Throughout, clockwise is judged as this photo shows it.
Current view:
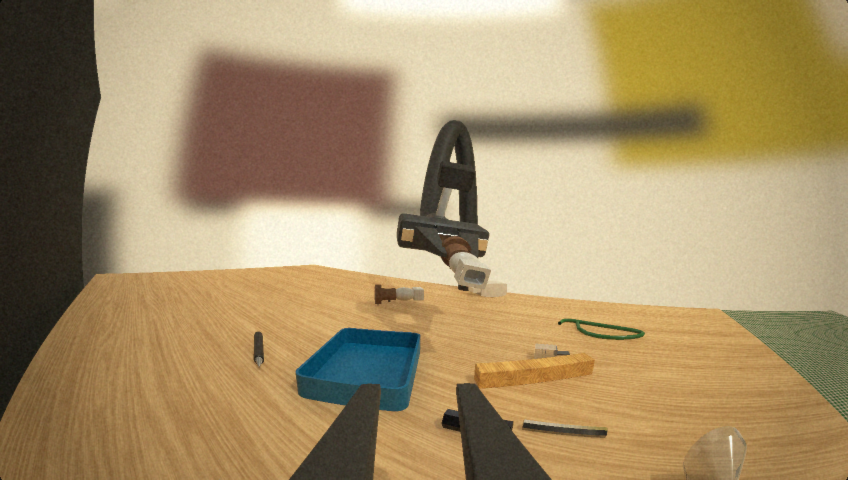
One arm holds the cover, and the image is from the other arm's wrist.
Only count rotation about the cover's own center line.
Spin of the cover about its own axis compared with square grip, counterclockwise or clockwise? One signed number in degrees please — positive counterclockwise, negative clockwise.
-5
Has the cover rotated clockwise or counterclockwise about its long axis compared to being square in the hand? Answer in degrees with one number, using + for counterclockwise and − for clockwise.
-5
